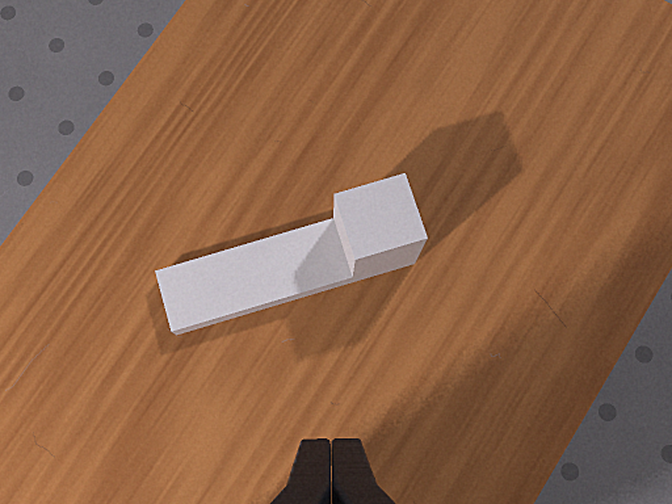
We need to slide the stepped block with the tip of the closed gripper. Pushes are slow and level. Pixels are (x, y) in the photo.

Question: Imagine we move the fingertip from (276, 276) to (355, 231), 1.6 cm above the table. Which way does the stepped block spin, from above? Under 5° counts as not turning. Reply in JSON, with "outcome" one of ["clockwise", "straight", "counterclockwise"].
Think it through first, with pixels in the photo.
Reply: In the photo, it goes mostly right.
The center of mass is at (324, 250).
The push's line passes through the center of mass.
Pushing right, through the center of mass, slides it with almost no turn.
Answer: {"outcome": "straight"}
